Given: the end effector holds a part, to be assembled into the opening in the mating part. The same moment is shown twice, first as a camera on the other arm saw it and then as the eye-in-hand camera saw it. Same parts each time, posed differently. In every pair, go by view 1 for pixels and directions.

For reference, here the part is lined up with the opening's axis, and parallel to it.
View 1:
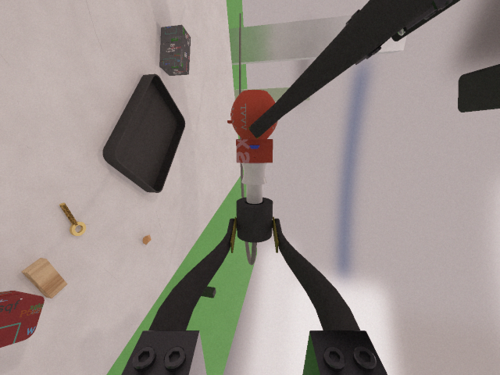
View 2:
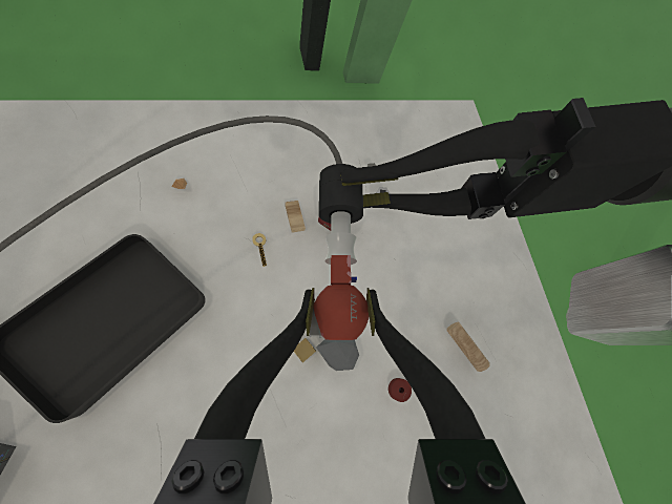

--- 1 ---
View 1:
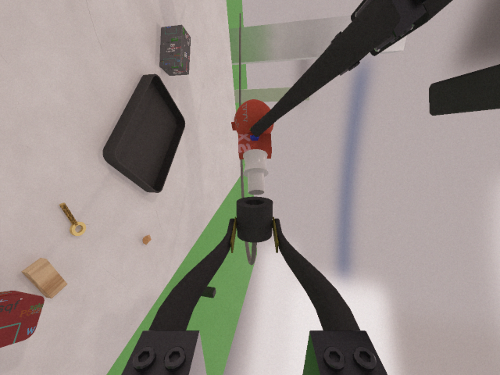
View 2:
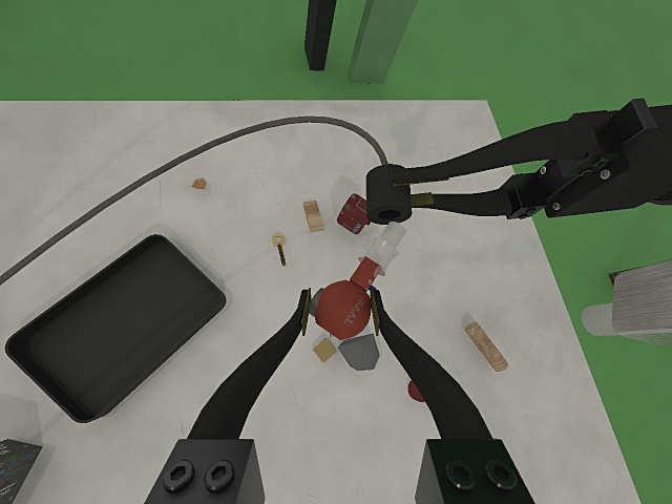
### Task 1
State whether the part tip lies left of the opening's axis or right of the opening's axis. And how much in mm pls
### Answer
Right, 1.2 mm
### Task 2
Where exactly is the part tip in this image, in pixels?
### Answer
[256, 192]
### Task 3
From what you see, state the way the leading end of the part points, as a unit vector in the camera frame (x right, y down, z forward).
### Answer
[0.03, 0.96, -0.29]

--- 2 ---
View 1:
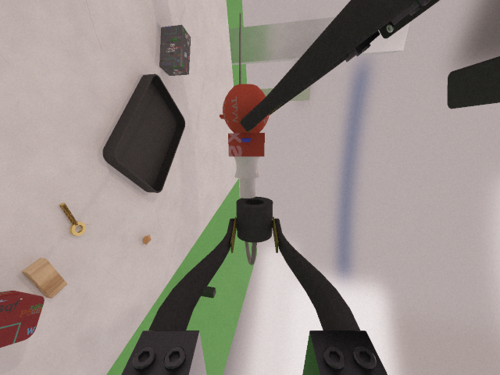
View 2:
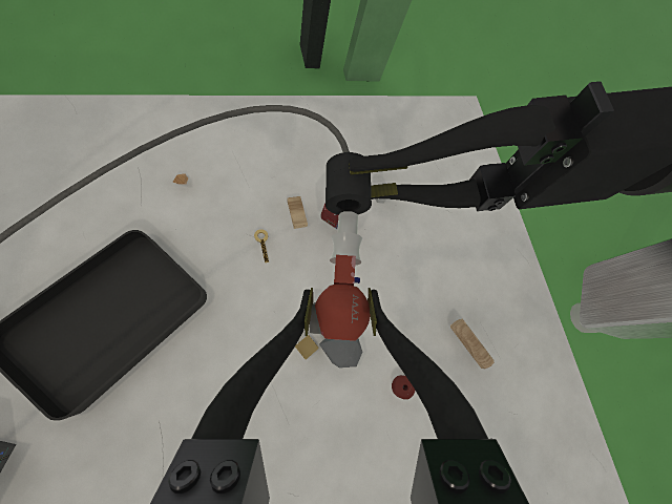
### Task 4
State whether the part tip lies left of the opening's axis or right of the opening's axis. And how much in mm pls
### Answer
Left, 4.6 mm
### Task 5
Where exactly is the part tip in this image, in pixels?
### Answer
[247, 196]
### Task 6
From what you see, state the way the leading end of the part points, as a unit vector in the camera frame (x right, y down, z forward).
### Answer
[0.01, 0.97, 0.23]
